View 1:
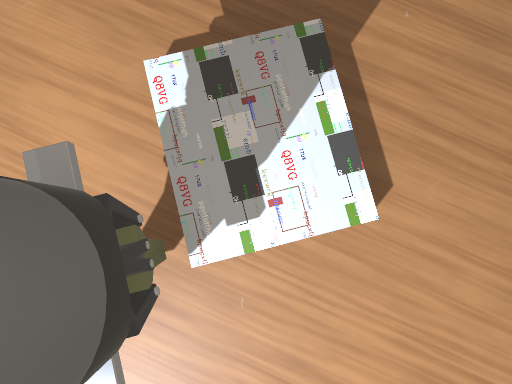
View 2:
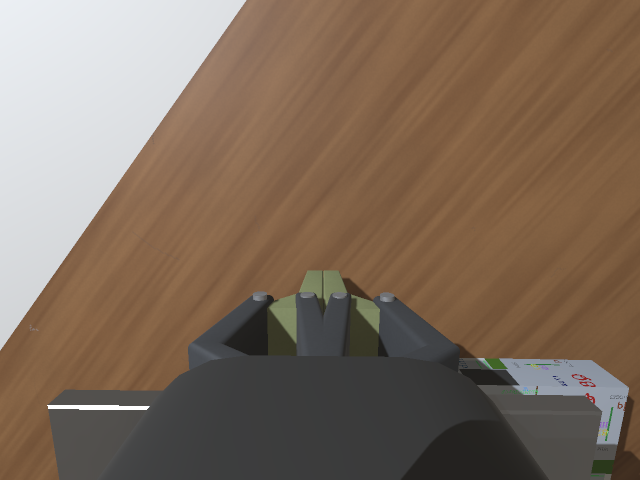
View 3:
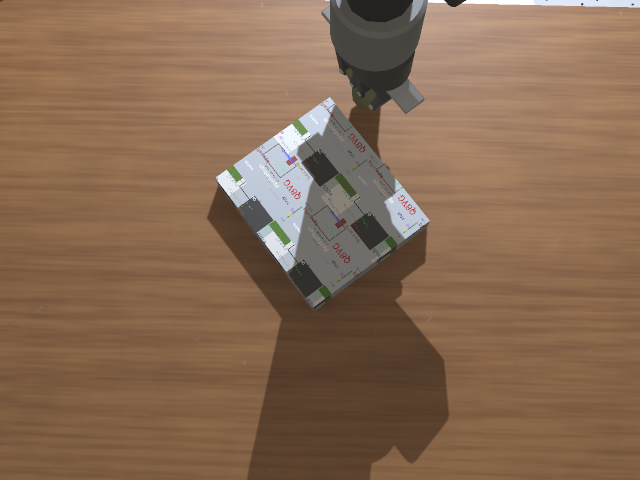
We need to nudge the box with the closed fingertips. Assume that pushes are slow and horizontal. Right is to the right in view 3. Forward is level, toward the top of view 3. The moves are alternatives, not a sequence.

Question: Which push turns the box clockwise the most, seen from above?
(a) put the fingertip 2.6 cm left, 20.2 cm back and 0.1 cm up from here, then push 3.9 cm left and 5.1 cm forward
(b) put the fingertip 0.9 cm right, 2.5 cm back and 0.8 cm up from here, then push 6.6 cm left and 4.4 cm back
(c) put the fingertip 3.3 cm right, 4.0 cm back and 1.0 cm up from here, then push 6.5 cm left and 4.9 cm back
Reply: (a)
